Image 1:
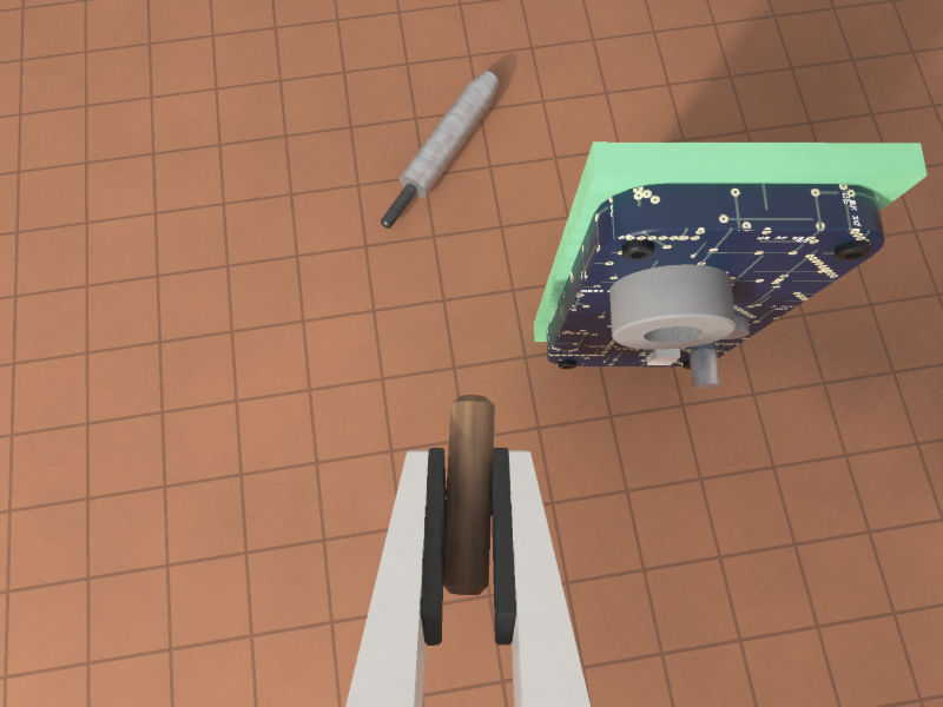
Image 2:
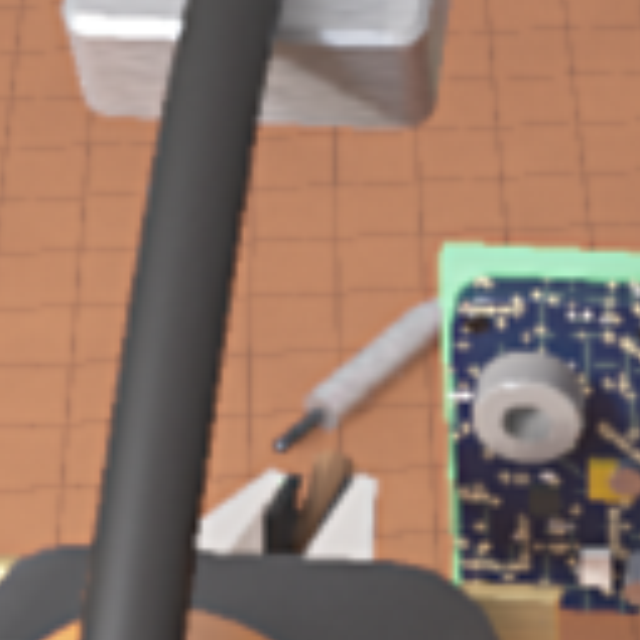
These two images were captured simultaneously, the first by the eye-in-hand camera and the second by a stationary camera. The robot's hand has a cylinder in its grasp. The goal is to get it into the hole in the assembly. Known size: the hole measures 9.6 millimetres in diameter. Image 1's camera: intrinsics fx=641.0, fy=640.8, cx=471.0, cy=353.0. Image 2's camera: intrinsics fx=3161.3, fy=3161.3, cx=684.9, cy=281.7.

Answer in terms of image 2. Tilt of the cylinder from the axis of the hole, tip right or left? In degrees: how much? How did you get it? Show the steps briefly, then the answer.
Tip at (335, 460)
20 mm back along its center line: (314, 537)
If it were straight, that would be at (319, 538)
The difference has a component of 4.9 px left
At about 5.63 px/mm, that's 4.9 / 5.63 = 0.9 mm
Its rear end leans asin(0.9 / 20) = 3° that way, so its tip points right
=> 3 degrees right
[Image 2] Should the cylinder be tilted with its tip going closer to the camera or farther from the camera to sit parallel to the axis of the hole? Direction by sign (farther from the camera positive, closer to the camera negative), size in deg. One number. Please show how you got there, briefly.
If it were straight, the cylinder would be seen about 45° from end-on
It's seen about 45° from end-on
Its rear end leans 45 - 45 = 0°
=> 0
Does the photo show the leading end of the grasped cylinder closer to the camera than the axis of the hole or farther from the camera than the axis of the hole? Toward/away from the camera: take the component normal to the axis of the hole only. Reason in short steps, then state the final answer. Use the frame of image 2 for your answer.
Image 2: tip at (335, 460), hole at (526, 423)
Image 1: tip at (473, 397), hole at (672, 334)
Let g be the gap along the axis, d the offset away from image 2's camera, and s the offset to the right in image 2
s ≈ -33.2 mm
In image 2 it looks 11.7 mm out along the axis: 0.69 g + 0.72 d + 0.03 s = 11.7
In image 1 it looks 7.8 mm out along the axis: 0.96 g + 0.24 d + 0.13 s = 7.8
Solving: g = 10.8 mm, d = 7.3 mm
=> Farther
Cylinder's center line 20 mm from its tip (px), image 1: (467, 519)
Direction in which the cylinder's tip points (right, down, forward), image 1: [0.05, -0.97, 0.25]
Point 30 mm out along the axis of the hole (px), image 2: (509, 538)
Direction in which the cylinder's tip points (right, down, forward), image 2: [0.11, -0.65, 0.76]
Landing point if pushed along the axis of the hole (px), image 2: (344, 421)
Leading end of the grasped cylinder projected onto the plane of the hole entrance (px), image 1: (473, 337)
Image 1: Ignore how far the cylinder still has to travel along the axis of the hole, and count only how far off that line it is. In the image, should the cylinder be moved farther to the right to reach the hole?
Yes
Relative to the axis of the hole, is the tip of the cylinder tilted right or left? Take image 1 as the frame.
Right
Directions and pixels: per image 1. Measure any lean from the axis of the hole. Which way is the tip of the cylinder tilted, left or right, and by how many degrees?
Right, 3 degrees
